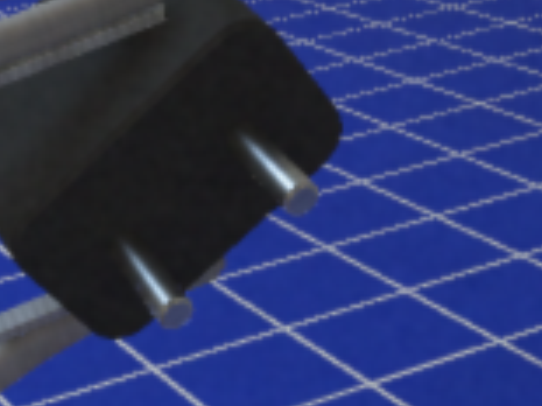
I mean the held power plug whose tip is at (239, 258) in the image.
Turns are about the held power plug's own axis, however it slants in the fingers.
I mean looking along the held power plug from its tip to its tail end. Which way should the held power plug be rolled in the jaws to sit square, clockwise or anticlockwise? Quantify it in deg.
23.3 deg clockwise
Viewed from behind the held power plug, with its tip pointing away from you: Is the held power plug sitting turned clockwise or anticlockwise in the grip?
clockwise
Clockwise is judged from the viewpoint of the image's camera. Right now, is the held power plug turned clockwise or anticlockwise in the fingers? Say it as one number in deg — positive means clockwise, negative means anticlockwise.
-23.3
